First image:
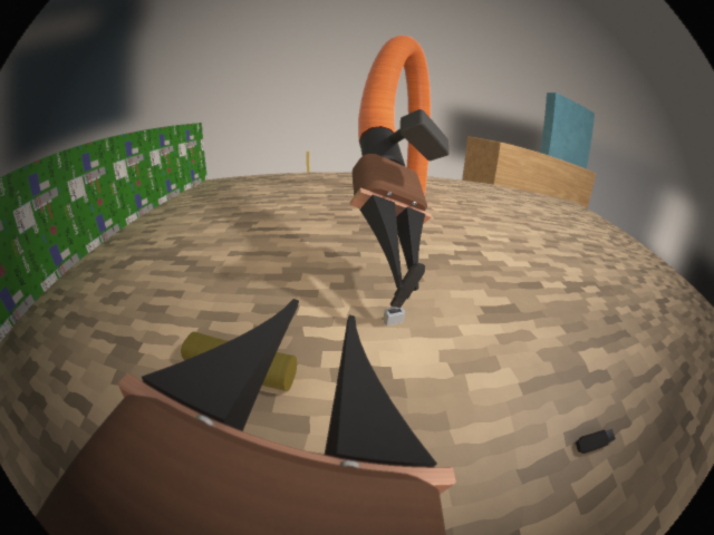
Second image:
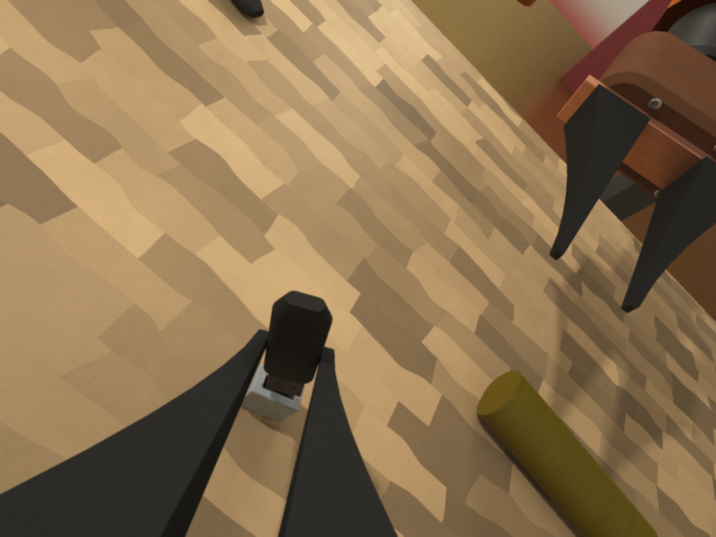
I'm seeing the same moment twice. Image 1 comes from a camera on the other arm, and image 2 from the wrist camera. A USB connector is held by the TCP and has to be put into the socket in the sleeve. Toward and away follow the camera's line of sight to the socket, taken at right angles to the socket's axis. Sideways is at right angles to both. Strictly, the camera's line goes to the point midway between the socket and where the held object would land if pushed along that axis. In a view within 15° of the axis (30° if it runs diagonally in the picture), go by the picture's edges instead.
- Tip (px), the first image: [395, 305]
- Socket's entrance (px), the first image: [395, 310]
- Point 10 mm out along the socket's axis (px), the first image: [396, 303]
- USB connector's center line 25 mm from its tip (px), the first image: [407, 286]
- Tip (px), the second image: [285, 386]
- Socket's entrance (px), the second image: [279, 387]
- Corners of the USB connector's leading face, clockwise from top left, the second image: [270, 376], [303, 385], [300, 397], [266, 388]
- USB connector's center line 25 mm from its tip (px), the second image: [294, 349]
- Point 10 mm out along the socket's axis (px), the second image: [292, 378]
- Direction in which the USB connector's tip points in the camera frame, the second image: [-0.22, 0.64, 0.74]
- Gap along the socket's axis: 5 mm
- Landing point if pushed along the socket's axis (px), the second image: [278, 391]
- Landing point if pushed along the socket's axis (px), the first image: [394, 309]

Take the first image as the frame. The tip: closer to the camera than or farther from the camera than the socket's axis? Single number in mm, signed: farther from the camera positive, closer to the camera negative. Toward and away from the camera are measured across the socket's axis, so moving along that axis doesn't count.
+1

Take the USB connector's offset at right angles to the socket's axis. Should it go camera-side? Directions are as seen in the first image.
Yes.

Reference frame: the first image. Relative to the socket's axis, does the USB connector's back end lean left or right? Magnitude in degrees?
18 degrees right

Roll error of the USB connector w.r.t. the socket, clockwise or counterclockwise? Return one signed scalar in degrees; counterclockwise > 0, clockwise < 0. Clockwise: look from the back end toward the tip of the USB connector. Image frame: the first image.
0

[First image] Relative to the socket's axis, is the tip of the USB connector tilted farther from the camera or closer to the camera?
Closer

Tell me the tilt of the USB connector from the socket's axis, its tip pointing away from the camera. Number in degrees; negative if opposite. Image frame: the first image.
-11

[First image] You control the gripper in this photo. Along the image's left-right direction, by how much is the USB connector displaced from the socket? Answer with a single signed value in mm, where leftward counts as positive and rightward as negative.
+1 mm

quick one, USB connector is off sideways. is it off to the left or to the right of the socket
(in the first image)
to the left

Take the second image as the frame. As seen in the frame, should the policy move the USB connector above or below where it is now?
Above

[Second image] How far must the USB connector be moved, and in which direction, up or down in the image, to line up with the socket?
1 mm up

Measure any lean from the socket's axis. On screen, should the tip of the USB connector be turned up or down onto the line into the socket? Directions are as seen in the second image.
up
